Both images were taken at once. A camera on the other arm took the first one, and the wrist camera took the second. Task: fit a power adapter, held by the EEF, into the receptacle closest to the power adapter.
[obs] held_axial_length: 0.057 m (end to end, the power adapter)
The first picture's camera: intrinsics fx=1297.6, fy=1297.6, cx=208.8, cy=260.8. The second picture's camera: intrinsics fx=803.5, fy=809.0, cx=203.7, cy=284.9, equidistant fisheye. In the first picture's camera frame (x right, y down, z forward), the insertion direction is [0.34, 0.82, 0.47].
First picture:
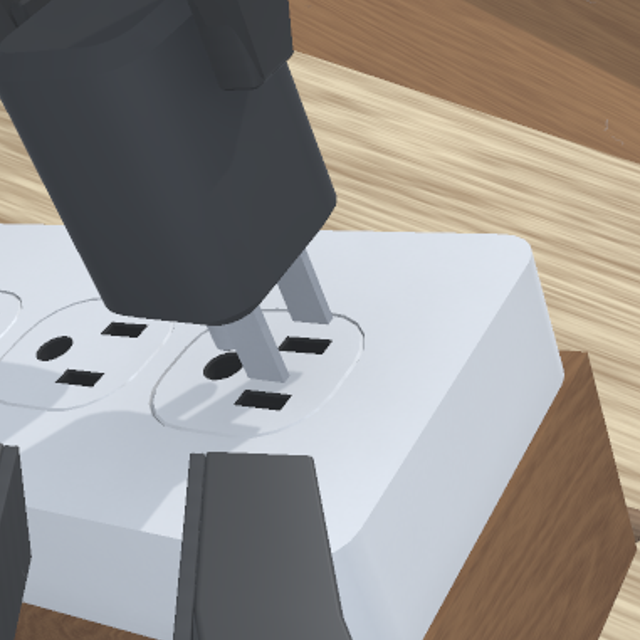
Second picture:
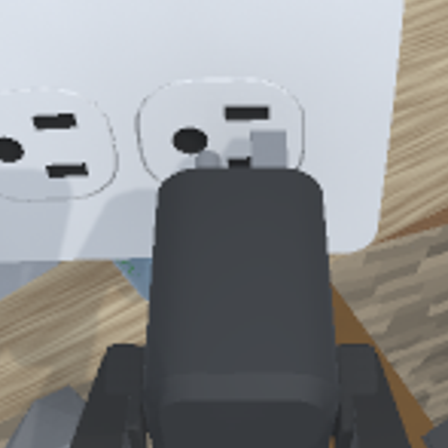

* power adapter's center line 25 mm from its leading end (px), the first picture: (202, 205)
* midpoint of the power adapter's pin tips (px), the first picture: (263, 346)
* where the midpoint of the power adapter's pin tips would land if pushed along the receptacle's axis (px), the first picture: (273, 372)
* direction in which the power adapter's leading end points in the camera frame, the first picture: [0.35, 0.79, 0.49]
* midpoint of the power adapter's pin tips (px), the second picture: (239, 157)
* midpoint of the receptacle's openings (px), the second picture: (221, 140)
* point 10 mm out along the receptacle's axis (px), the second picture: (220, 176)
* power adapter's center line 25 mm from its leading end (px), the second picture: (240, 265)

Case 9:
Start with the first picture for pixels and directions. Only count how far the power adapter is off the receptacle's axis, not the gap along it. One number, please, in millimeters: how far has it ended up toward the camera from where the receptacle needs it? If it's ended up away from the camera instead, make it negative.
+3 mm
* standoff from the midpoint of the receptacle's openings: 5 mm

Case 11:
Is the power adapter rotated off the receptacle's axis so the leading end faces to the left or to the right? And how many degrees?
right, 1 degree

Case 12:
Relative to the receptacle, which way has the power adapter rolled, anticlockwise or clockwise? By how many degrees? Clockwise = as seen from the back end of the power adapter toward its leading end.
clockwise, 2 degrees

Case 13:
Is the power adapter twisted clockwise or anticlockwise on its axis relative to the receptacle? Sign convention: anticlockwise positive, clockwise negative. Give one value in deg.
-2
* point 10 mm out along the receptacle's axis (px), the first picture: (233, 315)
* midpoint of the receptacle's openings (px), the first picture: (255, 369)

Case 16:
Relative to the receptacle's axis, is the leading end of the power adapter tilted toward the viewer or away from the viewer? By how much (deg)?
away, 2 degrees

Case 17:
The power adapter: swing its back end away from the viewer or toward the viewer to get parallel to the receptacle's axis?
away
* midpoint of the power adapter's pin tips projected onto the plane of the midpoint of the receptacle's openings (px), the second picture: (239, 140)

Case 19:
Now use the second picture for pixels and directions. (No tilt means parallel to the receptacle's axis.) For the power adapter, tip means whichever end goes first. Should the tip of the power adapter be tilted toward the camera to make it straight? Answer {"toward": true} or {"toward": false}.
{"toward": false}

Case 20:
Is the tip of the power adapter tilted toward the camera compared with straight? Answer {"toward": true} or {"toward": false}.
{"toward": true}
